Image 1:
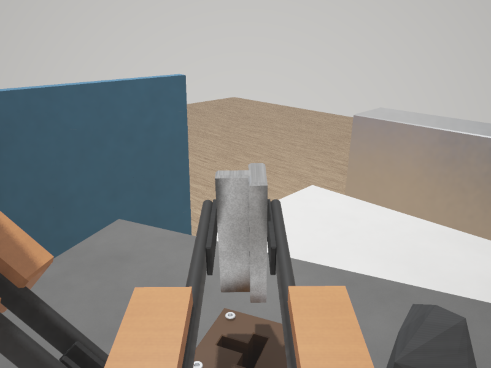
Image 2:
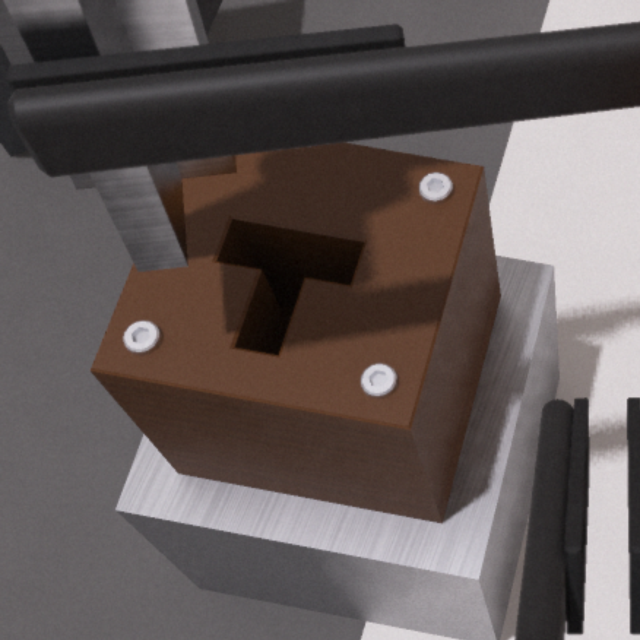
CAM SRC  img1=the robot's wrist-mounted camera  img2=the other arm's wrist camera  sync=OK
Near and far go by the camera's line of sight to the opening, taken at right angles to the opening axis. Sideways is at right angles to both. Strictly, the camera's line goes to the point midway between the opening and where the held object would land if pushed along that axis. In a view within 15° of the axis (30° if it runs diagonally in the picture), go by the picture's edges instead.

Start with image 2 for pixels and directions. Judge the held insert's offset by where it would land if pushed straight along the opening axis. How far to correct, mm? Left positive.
-8 mm
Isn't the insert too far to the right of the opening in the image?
No
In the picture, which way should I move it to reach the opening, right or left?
right
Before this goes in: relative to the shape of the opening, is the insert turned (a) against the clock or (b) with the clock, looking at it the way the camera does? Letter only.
a
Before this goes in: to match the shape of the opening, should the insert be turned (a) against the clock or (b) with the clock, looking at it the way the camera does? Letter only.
b
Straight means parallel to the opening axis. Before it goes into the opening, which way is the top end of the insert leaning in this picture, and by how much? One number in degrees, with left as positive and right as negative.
-4°
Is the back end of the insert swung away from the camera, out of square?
No
